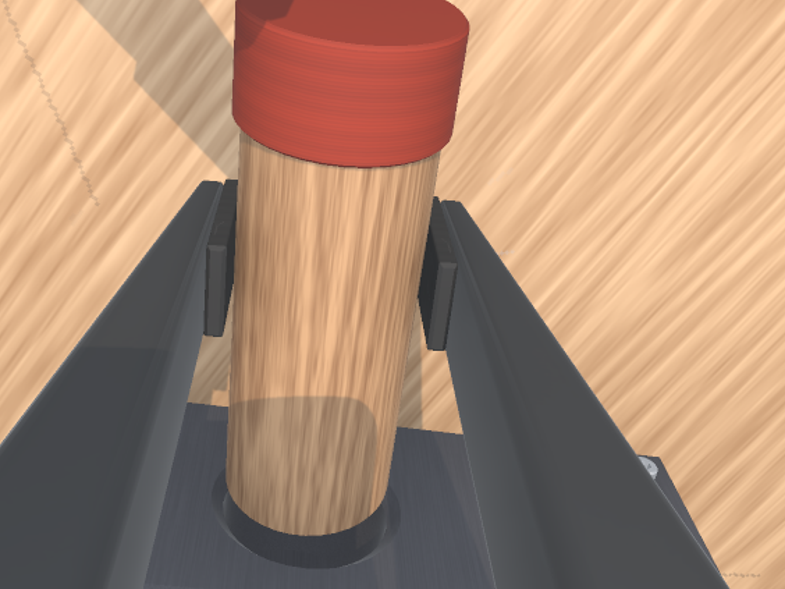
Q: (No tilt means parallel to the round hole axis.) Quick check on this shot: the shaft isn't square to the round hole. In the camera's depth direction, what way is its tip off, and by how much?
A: Away from the camera, 8°
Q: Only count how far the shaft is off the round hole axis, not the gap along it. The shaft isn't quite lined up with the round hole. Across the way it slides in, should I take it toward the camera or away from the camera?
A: toward
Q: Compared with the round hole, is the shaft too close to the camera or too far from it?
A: Too far
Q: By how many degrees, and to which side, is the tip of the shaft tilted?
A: 3° to the right
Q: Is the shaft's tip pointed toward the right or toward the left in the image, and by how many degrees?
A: Toward the right, 3°
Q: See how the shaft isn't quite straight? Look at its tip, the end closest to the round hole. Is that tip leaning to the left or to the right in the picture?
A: Right
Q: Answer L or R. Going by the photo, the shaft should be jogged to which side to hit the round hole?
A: R
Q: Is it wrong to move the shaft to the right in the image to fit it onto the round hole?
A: No
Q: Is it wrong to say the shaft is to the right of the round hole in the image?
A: Yes
